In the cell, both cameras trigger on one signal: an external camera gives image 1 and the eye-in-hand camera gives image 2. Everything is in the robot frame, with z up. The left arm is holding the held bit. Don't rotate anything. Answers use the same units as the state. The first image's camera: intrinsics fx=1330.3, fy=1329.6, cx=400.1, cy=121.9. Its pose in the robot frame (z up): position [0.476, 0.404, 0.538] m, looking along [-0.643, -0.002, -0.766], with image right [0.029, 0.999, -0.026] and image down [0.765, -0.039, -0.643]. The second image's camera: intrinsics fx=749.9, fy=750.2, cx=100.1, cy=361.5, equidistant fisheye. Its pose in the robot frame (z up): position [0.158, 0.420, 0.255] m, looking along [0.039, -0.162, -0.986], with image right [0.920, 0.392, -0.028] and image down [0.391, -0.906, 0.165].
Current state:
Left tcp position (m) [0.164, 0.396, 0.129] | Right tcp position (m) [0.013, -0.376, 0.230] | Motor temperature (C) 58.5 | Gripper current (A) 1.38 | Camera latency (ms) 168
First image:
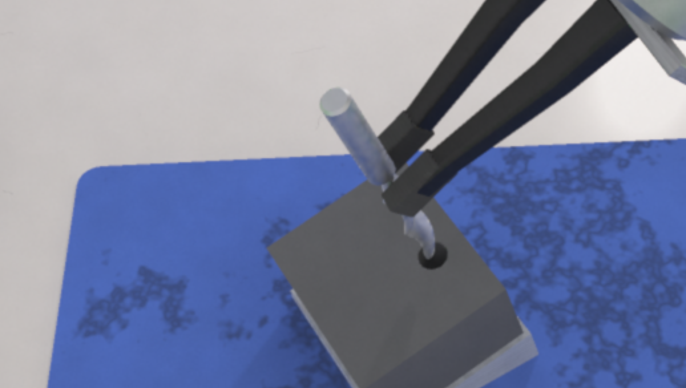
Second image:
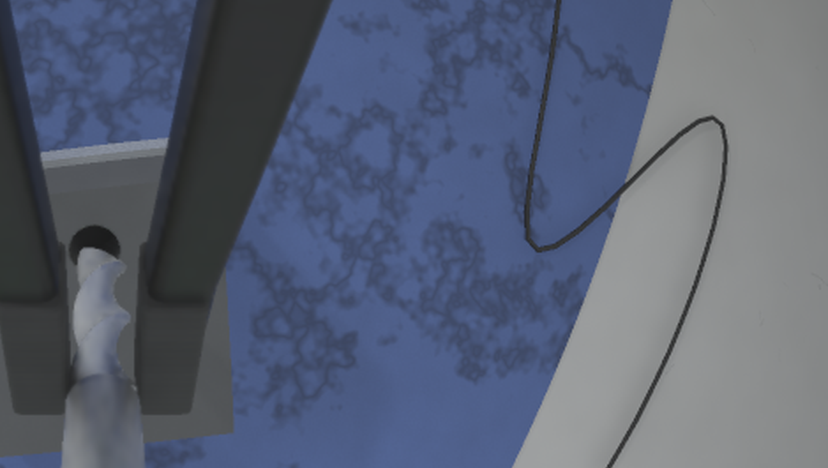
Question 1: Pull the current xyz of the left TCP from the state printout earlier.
[0.164, 0.396, 0.129]
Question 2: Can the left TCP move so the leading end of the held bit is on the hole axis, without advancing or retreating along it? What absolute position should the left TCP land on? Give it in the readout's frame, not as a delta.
[0.162, 0.395, 0.129]
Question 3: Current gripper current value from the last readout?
1.38 A
